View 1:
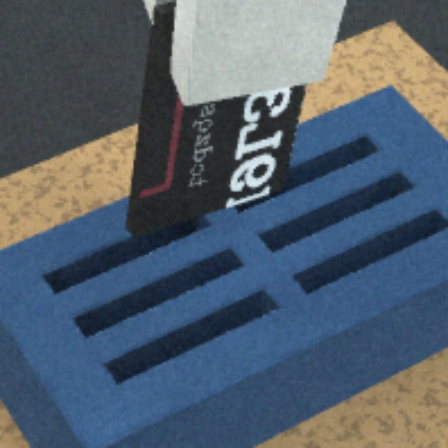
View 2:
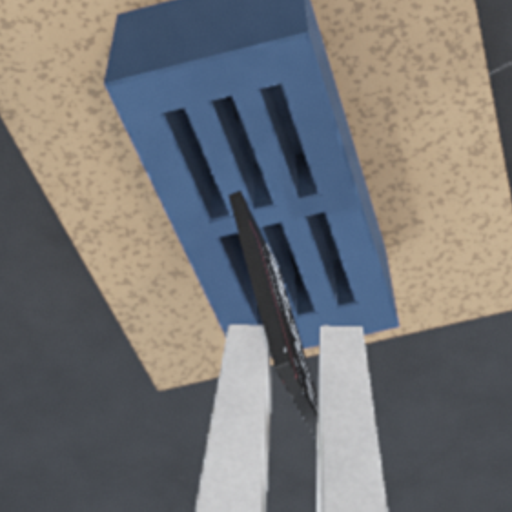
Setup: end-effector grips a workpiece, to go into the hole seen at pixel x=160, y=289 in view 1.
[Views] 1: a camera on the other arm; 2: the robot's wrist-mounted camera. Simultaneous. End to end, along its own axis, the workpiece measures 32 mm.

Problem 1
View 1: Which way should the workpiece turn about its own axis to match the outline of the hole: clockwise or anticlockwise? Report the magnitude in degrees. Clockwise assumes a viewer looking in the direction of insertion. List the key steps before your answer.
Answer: Across its leading end, its midline runs from (129, 234) to (278, 186)
Matched to the hole, that would run from (128, 233) to (279, 186)
So it's rolled about 1° anticlockwise
Answer: 1 degree clockwise
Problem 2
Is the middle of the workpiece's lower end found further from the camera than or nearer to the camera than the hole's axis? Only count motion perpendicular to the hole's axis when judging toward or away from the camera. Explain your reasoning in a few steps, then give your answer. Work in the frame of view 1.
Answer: View 1: leading end at (206, 209), hole at (160, 289)
View 2: leading end at (255, 235), hole at (244, 156)
Let g be the gap along the axis, d the offset away from view 1's camera, and s the offset to the right in view 1
s ≈ 4.7 mm
In view 1 it looks 11.1 mm out along the axis: 0.6 g + 0.8 d - 0.02 s = 11.1
In view 2 it looks 1.8 mm across the axis (right is positive): 0.93 d - 0.38 s = 1.8
Solving: g = 13.5 mm, d = 3.9 mm
Answer: further
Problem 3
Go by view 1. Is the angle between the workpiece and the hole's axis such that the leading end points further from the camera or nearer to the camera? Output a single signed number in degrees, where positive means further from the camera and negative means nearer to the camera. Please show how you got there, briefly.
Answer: If it were straight, the workpiece would be seen about 41° from end-on
It's seen about 54° from end-on
Its back end leans 54 - 41 = 13° further from the camera, so its leading end points nearer to the camera
Answer: -13
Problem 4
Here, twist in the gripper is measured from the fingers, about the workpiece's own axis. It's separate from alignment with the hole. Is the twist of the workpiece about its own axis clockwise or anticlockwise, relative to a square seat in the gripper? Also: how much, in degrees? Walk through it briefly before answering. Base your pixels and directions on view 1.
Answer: Across its leading end, its midline runs from (129, 234) to (278, 186)
Square in the fingers, that would run from (118, 219) to (291, 200)
So it's rolled about 16° anticlockwise
Answer: 16 degrees anticlockwise
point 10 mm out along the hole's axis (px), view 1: (165, 244)
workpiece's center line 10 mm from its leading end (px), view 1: (217, 146)
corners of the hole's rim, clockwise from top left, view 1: (72, 316), (230, 245), (244, 263), (85, 336)
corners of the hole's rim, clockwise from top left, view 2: (211, 102), (232, 97), (274, 205), (254, 210)
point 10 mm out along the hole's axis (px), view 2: (244, 194)
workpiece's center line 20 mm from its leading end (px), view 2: (284, 335)
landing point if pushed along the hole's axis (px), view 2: (254, 181)
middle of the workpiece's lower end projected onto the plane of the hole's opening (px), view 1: (196, 272)
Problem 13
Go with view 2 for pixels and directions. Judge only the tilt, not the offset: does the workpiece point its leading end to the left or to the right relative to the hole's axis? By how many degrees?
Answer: 11 degrees left
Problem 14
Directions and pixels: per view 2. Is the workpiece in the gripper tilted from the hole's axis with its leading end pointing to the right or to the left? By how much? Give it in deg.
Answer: 11 degrees left
